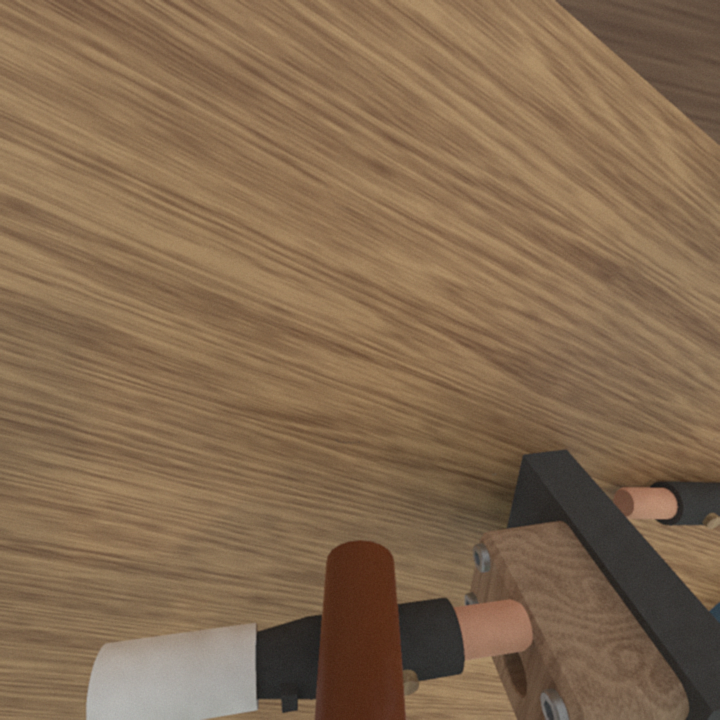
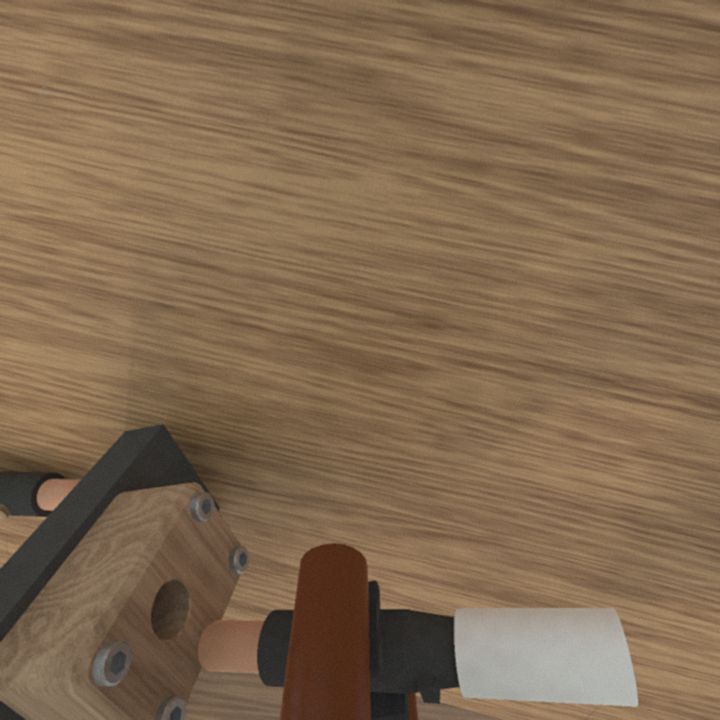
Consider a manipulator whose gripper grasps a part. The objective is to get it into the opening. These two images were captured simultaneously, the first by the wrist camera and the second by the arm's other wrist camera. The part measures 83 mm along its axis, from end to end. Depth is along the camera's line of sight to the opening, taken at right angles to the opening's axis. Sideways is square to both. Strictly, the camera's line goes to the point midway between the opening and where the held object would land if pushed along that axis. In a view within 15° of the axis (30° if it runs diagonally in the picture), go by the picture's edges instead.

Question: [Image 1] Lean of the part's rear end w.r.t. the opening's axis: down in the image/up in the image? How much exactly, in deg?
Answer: Up, 1.2°
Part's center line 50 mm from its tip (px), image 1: (284, 660)
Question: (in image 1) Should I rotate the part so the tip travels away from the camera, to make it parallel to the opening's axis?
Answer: No
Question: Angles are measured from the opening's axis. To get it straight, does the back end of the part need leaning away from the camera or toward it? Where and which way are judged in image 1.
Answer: Away from the camera
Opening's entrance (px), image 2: (172, 608)
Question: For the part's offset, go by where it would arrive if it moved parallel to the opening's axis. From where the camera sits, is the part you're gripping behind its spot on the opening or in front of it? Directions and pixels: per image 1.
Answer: In front
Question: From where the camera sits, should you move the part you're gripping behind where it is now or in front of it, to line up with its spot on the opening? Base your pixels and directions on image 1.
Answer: Behind
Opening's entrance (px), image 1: (513, 666)
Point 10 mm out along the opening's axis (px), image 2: (213, 607)
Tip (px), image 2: (209, 645)
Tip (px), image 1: (521, 623)
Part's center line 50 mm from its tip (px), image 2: (434, 650)
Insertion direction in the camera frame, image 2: [-0.93, 0.20, 0.31]
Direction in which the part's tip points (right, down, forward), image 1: [0.98, -0.04, 0.18]
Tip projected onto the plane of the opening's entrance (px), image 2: (208, 645)
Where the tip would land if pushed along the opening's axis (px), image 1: (523, 623)
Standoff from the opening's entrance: 0 mm
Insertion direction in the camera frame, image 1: [0.98, -0.08, 0.16]
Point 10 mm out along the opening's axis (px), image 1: (472, 674)
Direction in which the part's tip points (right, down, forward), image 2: [-0.95, 0.16, 0.29]
